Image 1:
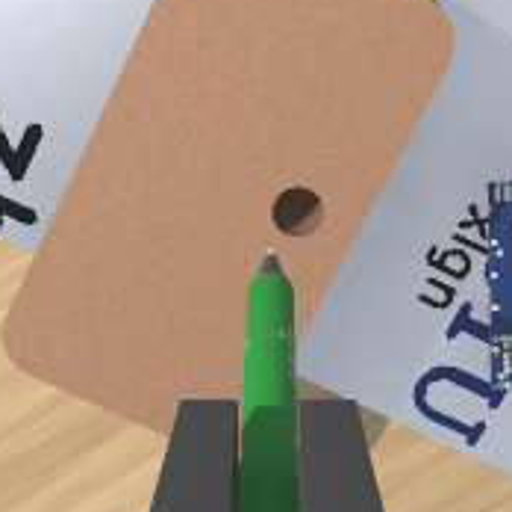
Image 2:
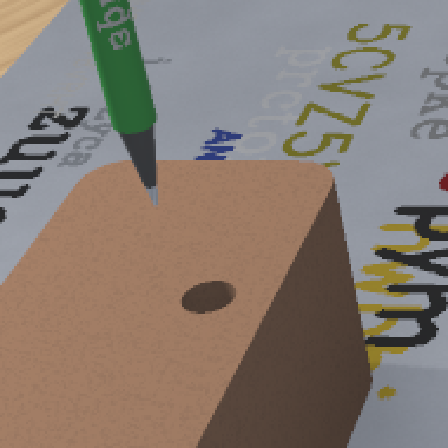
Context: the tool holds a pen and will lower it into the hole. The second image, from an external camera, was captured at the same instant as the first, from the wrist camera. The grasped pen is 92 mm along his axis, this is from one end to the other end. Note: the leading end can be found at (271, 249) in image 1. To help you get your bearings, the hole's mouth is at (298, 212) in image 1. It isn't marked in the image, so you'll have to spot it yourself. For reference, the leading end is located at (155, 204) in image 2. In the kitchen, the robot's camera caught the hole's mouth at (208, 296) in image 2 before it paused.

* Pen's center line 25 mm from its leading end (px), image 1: (270, 317)
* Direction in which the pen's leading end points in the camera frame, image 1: [-0.01, -0.37, 0.93]
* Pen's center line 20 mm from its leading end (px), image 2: (129, 102)
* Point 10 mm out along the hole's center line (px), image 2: (196, 248)
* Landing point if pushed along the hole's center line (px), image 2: (181, 304)
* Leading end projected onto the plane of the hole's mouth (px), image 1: (272, 213)

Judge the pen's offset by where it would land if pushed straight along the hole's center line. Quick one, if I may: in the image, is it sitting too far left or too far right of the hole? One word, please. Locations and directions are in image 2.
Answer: left

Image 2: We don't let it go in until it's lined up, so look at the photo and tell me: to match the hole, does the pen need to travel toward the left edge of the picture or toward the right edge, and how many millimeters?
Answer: Toward the right edge, 4.8 mm

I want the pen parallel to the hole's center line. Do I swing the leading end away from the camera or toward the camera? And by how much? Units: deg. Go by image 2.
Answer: 5° toward
